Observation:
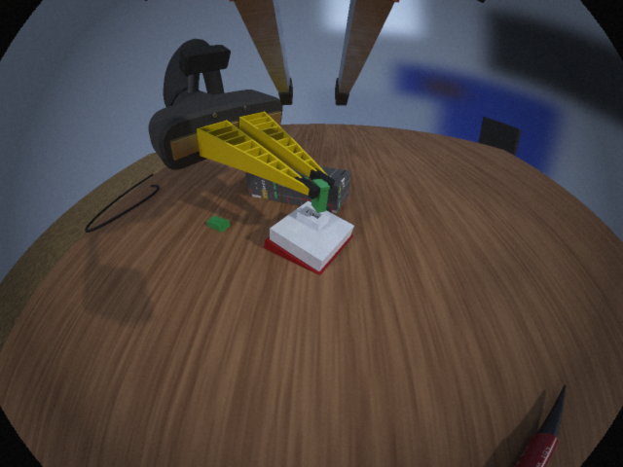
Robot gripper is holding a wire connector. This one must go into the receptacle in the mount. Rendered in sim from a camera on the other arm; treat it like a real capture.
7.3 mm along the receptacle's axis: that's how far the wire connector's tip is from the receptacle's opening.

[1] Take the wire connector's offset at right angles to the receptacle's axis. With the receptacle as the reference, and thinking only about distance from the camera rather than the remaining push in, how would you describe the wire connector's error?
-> Closer to the camera than the target
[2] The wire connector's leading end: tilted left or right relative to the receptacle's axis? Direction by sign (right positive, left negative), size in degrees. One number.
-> 5
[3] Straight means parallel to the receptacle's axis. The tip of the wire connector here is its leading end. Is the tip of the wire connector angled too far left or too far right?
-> Too far right
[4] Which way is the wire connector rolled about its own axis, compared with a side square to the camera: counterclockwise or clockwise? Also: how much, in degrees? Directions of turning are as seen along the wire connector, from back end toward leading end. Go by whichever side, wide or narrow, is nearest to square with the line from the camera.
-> counterclockwise, 30 degrees
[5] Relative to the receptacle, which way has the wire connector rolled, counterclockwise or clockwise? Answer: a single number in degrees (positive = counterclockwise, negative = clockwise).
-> -31
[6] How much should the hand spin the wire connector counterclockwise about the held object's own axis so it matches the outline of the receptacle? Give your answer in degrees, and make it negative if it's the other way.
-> 31
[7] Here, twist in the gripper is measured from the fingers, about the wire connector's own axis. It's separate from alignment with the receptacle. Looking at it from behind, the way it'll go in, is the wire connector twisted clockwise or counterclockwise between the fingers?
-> clockwise
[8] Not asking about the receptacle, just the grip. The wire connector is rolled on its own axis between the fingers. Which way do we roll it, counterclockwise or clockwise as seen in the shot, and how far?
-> Counterclockwise, 23°
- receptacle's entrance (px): [313, 213]
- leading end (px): [318, 208]
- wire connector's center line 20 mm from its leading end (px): [321, 184]
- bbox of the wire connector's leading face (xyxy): [311, 203, 325, 213]
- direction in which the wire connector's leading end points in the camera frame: [-0.08, 0.76, 0.65]
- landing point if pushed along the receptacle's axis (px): [316, 216]
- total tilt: 5 degrees
